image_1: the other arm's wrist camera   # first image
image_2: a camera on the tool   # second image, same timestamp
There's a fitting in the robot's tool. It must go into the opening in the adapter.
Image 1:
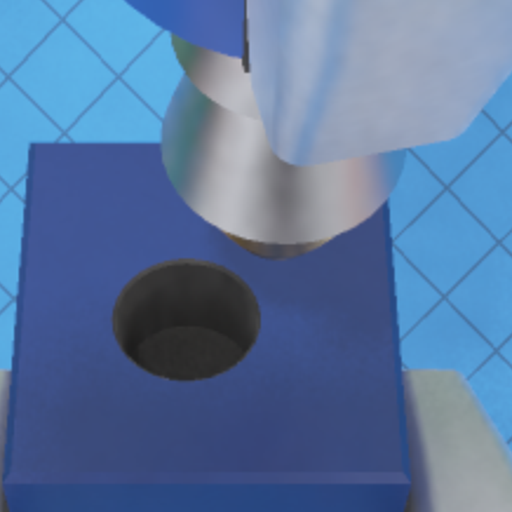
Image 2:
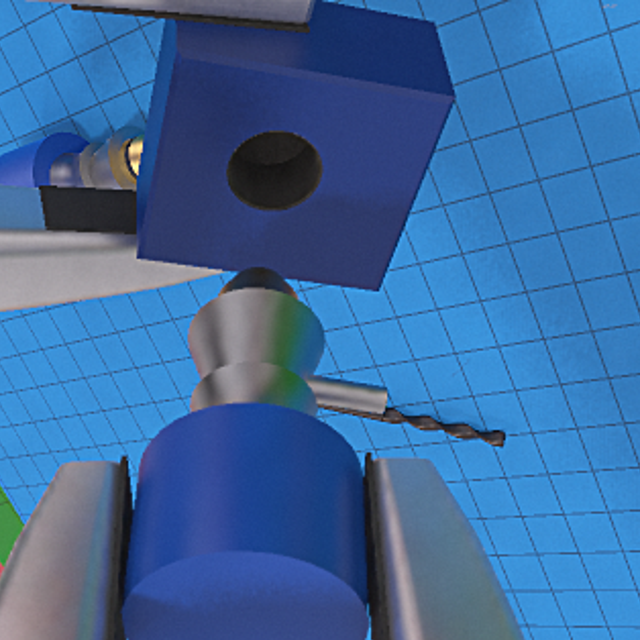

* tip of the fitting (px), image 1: (277, 219)
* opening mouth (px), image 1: (186, 318)
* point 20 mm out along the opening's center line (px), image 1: (182, 151)
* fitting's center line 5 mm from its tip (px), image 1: (280, 178)
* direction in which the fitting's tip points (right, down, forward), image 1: [0.01, 0.40, 0.92]
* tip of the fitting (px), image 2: (258, 289)
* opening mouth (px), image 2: (274, 172)
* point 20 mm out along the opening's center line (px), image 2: (287, 278)
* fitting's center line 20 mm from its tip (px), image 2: (253, 406)
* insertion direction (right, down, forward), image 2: [-0.07, -0.79, 0.61]
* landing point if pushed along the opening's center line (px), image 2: (251, 213)
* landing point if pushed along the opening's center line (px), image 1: (269, 333)

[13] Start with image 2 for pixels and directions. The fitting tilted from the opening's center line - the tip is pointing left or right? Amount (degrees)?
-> 5° right

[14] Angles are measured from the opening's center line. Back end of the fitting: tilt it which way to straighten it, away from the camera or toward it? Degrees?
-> Away from the camera, 2°

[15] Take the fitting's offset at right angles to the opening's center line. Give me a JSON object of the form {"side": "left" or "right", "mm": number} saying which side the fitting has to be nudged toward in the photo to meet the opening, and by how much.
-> {"side": "right", "mm": 4}

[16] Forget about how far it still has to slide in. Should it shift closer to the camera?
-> Yes

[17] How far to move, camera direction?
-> 6 mm toward the camera.

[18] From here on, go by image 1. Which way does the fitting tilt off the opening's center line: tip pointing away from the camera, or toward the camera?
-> away
